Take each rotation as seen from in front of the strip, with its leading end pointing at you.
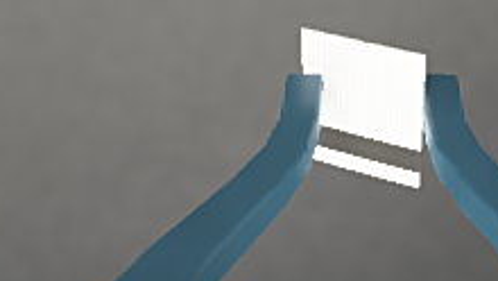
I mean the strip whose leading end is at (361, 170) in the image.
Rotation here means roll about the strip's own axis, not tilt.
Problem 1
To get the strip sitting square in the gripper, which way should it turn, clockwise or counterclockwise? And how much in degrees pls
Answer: clockwise, 25 degrees
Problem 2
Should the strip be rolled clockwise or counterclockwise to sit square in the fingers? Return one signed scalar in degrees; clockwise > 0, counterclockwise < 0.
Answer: 25
